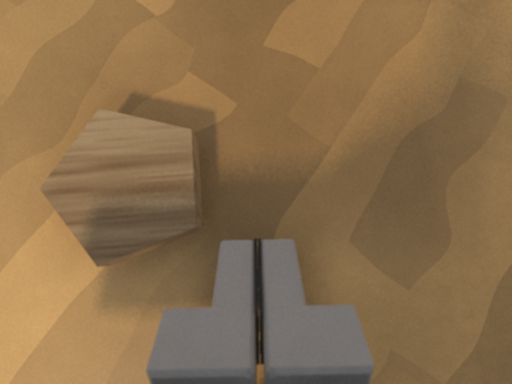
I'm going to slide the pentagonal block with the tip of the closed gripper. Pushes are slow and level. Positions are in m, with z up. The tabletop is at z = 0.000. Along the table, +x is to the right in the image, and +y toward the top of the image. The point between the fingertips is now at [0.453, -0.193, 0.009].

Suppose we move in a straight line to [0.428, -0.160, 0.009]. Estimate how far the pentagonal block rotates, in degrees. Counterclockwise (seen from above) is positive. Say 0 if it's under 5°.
25

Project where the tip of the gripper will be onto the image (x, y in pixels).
[187, 168]
